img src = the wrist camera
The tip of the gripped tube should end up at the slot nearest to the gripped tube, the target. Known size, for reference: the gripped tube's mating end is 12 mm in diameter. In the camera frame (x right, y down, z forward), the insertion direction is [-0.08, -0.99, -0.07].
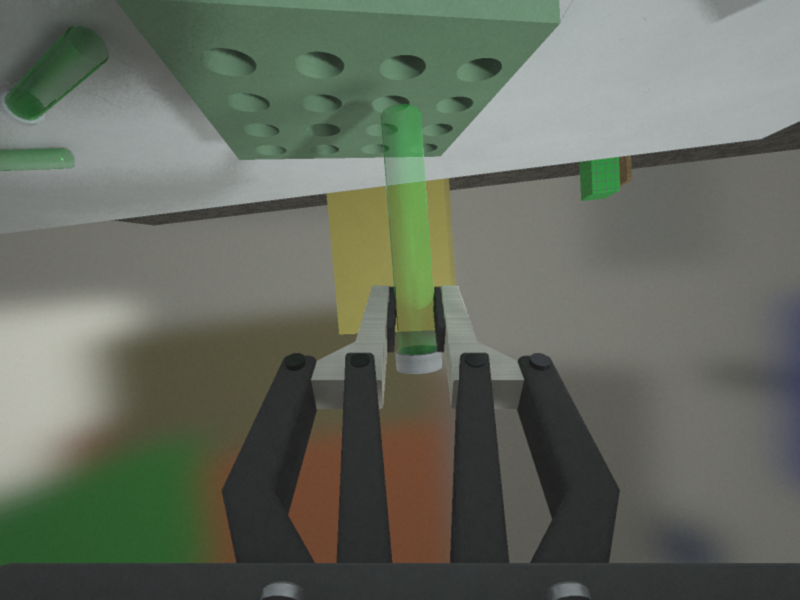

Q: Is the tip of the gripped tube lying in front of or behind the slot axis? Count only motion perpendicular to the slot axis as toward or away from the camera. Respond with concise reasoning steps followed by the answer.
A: Tip at (400, 112), slot at (402, 68)
Gap along the axis ≈ 10.6 mm
Pushed straight in, it lands at (397, 74)
Its miss has a component of 6.2 px away from the viewer
Scale that way ≈ 1.81 px/mm
Offset = 6.2 / 1.81 = 3.4 mm
=> Behind

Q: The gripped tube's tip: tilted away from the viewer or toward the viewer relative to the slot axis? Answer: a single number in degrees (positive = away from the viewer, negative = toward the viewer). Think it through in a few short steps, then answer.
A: If it were straight, the gripped tube would be seen about 68° from end-on
It's seen about 69° from end-on
Its rear end leans 69 - 68 = 1° away from the viewer, so its tip points toward the viewer
=> -1
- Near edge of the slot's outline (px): (401, 55)
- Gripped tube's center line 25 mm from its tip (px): (406, 197)
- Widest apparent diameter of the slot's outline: 47 px
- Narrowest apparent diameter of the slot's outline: 25 px
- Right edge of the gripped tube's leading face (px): (418, 110)
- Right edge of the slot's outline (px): (426, 66)
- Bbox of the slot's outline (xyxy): [379, 54, 425, 80]
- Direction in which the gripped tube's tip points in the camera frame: [-0.07, -0.99, -0.08]
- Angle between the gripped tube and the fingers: 62 degrees
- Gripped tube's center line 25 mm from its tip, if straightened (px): (406, 197)
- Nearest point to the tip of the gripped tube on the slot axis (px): (405, 106)
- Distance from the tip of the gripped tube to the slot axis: 3.8 mm
